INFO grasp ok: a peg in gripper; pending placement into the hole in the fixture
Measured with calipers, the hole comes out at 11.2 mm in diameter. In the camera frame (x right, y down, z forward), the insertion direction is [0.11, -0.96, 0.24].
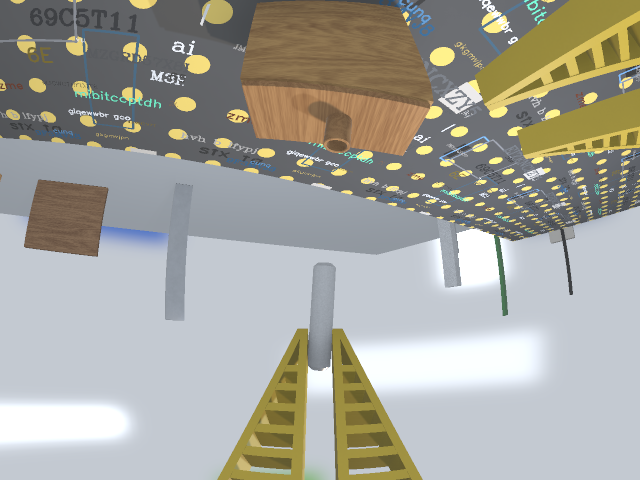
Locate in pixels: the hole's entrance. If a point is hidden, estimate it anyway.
[336, 146]
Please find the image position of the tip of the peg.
[324, 263]
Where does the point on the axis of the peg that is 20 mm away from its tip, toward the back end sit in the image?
[322, 308]
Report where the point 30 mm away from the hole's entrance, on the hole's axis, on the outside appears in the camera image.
[331, 196]
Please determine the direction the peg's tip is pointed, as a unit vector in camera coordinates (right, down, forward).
[0.06, -0.97, 0.24]
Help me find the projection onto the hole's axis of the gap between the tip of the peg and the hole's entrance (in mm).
64.6
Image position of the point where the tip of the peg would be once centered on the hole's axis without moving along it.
[323, 265]
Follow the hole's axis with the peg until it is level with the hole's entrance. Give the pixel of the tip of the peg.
[338, 141]
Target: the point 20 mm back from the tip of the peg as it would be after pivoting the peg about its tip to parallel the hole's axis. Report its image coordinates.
[319, 308]
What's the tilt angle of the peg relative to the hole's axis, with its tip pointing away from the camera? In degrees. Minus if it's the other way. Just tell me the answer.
0
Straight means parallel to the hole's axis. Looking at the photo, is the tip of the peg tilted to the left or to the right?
To the left.
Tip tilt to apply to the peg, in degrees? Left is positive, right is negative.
-3°
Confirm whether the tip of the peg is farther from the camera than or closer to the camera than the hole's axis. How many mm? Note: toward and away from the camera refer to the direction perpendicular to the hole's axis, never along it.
5.1 mm closer
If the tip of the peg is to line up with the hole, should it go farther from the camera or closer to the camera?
farther
